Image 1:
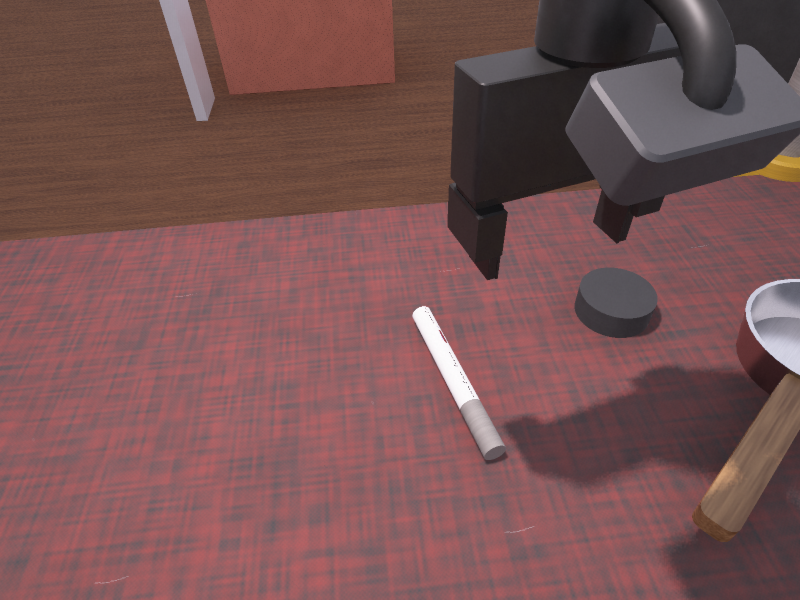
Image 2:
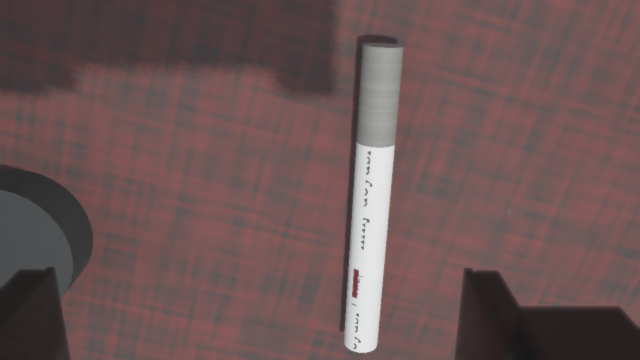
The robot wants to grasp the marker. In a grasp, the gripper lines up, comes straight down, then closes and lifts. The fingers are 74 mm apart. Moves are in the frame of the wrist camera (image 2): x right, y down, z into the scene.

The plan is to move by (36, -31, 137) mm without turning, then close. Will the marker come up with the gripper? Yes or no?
Yes
